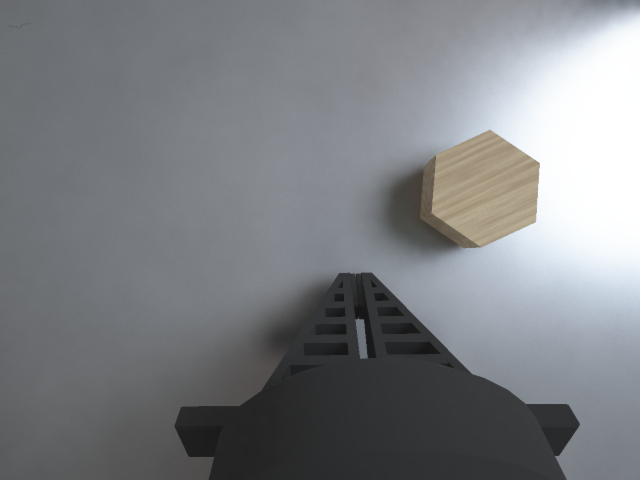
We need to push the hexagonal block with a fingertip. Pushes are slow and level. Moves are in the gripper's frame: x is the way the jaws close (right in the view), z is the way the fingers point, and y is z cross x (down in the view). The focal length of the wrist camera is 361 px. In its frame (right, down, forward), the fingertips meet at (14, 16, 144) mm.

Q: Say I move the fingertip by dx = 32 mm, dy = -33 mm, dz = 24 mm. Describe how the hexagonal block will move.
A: It slides, and turns clockwise by about 30° (seen from above).

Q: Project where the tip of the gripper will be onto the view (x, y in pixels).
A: (433, 175)

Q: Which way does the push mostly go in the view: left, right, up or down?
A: up
